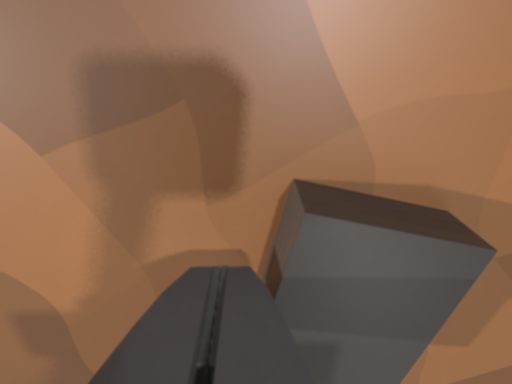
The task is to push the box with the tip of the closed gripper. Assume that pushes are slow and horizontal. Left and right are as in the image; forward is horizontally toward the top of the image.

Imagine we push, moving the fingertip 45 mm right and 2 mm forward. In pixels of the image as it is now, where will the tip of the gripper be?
(357, 274)

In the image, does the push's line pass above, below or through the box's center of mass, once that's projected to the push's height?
Above it

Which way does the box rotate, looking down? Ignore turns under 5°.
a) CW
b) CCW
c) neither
a
